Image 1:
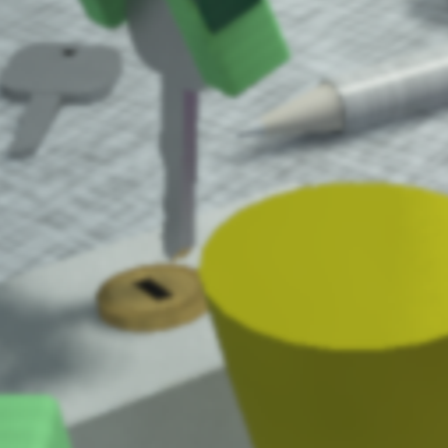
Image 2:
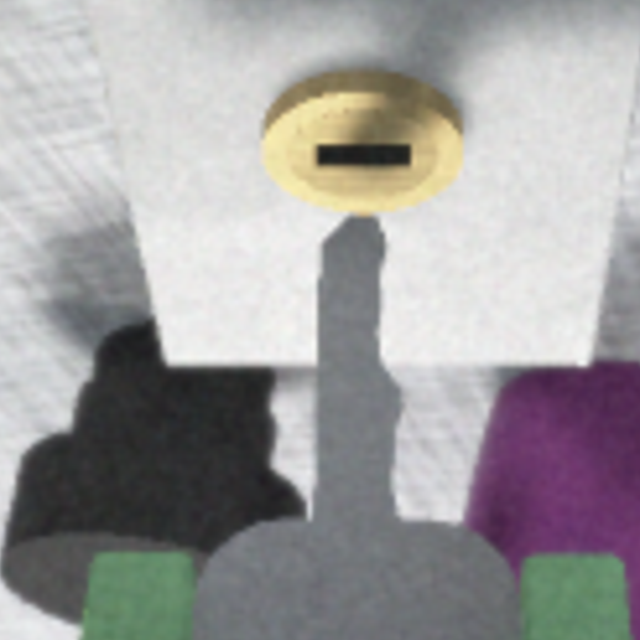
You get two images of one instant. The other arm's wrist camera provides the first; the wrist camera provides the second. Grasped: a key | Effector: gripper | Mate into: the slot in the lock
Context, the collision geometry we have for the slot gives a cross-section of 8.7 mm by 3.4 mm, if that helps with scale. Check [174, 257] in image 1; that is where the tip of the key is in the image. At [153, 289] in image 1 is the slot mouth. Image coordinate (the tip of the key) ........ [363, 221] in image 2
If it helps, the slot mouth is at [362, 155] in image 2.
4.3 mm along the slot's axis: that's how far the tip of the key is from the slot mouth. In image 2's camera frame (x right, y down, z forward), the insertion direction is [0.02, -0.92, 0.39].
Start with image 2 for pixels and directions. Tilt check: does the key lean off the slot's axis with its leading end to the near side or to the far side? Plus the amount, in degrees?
9° to the near side
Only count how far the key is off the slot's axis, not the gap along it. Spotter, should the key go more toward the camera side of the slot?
Yes
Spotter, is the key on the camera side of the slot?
No
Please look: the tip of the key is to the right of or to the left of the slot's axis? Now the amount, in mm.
0.2 mm right
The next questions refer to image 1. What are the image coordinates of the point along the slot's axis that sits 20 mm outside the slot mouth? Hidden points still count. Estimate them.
[137, 174]
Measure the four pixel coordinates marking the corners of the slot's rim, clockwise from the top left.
[131, 283], [149, 276], [176, 296], [157, 302]
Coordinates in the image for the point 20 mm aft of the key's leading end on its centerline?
[177, 137]
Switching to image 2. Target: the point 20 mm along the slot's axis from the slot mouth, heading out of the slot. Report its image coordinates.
[360, 339]
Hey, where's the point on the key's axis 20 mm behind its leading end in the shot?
[360, 422]
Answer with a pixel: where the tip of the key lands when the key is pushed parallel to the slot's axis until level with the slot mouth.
[364, 184]
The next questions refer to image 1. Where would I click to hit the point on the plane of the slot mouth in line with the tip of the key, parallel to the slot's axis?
[177, 280]
